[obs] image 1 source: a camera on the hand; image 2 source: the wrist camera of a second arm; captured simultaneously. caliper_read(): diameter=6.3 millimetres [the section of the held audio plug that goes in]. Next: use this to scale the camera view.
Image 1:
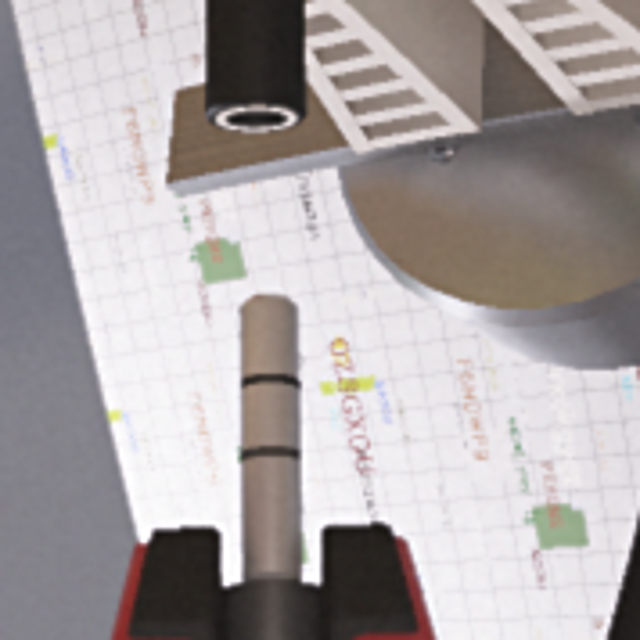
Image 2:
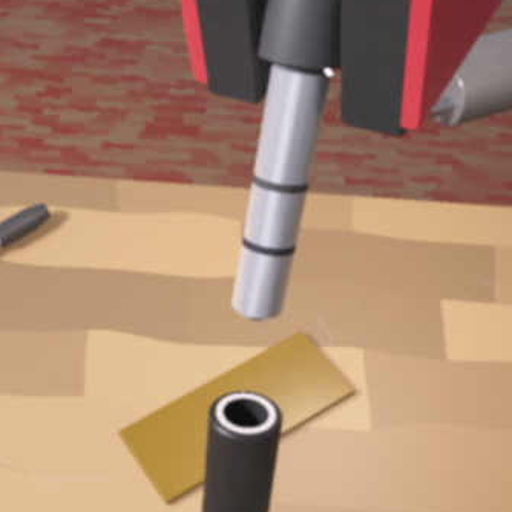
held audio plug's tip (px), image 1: (268, 300)
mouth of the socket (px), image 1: (256, 118)
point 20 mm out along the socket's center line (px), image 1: (258, 306)
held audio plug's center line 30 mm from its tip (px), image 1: (272, 586)
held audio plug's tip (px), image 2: (256, 313)
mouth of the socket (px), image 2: (245, 413)
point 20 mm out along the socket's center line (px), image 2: (258, 295)
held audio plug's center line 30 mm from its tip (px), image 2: (303, 60)
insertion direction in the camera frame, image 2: [0.00, 0.78, 0.62]
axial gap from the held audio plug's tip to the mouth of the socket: 19.0 mm
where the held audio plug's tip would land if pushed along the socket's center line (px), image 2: (244, 424)
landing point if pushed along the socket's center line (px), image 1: (266, 125)
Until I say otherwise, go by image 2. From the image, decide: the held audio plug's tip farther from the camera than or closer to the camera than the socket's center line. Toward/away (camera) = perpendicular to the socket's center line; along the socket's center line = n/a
closer
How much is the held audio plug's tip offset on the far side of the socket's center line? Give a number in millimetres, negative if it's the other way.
-2.5
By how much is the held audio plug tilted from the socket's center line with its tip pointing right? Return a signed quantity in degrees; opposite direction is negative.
-4
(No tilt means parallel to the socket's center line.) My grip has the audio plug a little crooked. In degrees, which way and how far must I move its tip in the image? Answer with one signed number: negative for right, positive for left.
-4°
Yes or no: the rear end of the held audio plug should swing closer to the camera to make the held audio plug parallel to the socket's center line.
yes
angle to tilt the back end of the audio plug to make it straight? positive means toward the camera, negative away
+9°
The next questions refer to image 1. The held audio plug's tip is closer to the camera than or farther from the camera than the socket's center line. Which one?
farther
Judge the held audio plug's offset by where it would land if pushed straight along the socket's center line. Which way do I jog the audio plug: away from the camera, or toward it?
toward
